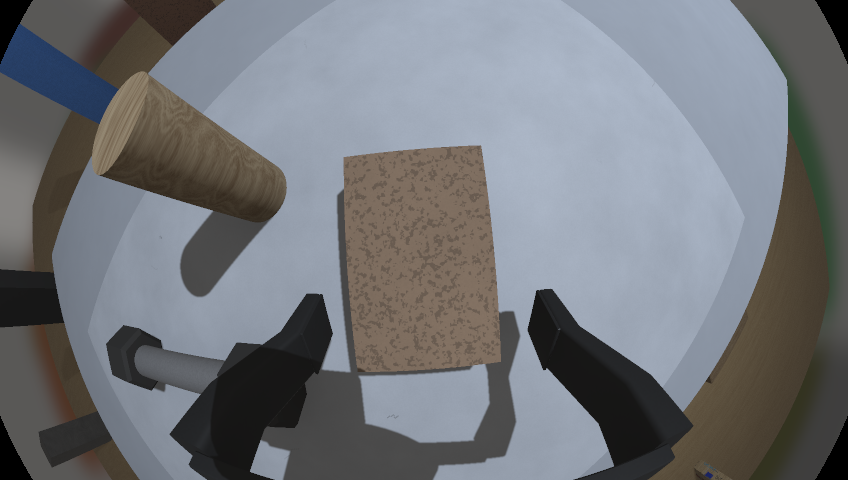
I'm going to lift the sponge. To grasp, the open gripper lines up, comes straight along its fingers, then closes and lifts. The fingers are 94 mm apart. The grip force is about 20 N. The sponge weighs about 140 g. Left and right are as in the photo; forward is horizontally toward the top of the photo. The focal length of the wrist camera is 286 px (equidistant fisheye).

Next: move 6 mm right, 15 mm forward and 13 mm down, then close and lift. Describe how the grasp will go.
It's held firmly, and lifts cleanly.
